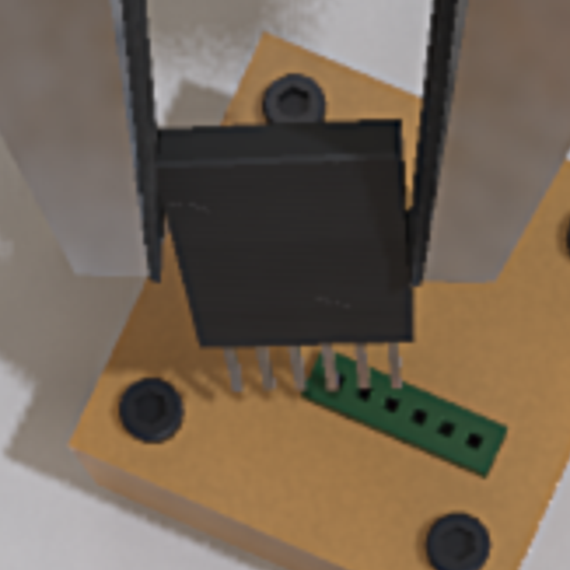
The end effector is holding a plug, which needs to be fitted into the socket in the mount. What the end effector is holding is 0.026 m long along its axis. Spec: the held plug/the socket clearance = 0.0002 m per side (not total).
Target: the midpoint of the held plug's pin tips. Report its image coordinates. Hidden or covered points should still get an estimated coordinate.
(316, 385)
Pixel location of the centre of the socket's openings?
(404, 410)
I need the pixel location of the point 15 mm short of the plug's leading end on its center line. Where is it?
(295, 255)
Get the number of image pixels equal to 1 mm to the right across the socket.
11.9
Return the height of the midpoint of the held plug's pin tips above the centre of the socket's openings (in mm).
7.7
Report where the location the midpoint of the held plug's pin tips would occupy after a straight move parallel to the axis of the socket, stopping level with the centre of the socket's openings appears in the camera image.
(320, 412)
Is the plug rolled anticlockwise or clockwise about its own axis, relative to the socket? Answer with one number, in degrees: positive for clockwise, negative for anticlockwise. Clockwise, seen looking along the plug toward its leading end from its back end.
-23
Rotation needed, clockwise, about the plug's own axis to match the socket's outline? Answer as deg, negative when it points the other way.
23
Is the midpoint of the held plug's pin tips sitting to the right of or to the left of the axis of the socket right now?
left
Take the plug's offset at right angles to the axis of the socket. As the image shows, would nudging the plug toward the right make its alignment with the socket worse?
No
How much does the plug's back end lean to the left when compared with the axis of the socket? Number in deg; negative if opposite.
3
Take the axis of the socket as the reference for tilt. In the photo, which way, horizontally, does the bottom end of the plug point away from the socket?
Right
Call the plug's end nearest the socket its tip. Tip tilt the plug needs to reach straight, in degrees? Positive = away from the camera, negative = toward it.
+21°
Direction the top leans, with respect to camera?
Away from the camera.
